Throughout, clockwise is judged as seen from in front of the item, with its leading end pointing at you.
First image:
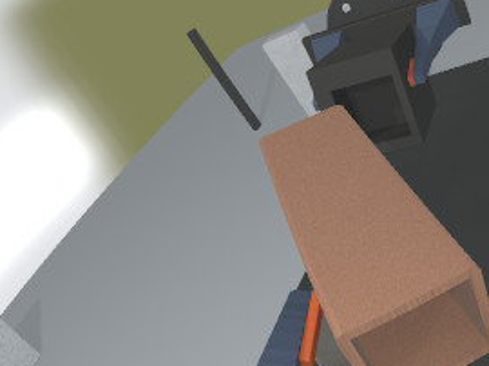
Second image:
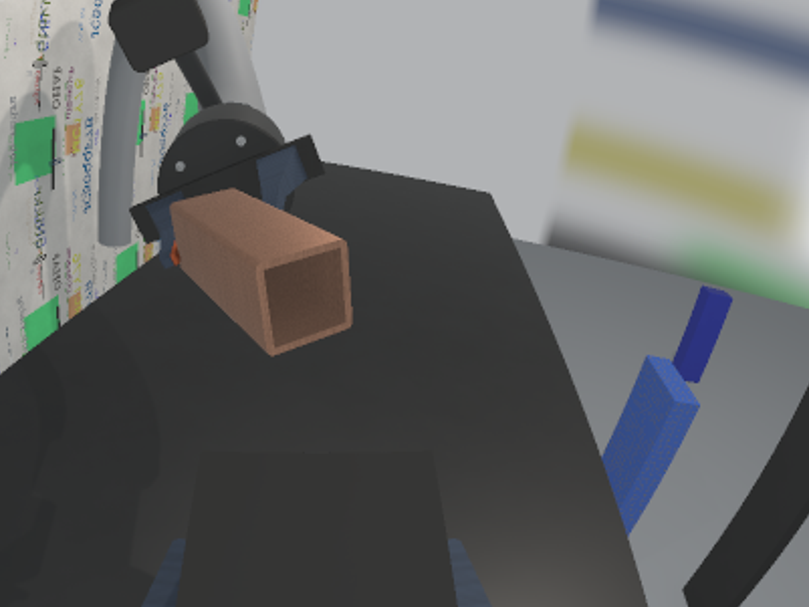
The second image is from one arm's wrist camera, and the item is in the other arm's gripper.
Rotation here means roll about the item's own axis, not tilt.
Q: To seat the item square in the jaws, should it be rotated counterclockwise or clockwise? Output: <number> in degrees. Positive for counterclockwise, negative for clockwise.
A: 17
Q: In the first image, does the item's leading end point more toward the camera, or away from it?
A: Away
